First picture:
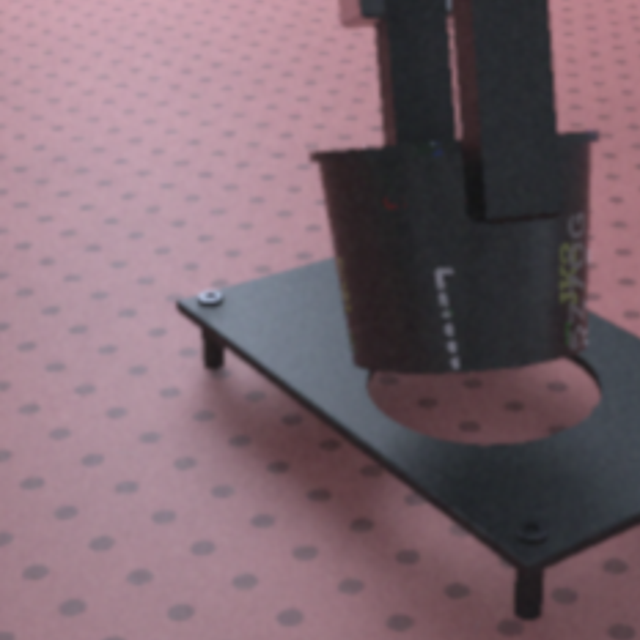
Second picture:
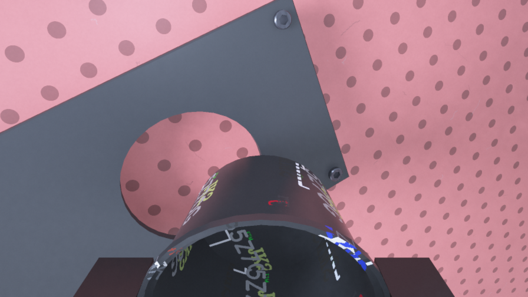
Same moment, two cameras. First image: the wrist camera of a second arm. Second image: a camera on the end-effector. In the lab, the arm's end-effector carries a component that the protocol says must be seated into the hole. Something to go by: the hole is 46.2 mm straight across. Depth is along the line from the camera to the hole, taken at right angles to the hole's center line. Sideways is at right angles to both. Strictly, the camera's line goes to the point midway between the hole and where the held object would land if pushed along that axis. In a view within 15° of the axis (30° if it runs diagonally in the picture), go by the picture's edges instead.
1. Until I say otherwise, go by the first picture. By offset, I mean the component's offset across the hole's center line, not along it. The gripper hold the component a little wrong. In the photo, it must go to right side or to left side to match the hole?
Right side

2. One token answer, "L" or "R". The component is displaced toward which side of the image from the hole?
L

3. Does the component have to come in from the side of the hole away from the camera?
No

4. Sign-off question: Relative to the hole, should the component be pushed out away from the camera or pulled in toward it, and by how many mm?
Out away from the camera, 18.8 mm

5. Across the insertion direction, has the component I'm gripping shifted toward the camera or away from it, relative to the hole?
It has shifted toward the camera.

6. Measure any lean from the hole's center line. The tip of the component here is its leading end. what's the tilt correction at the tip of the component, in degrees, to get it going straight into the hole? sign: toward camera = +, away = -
-19.3°

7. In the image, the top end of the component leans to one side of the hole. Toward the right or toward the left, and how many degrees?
Toward the left, 5.7°
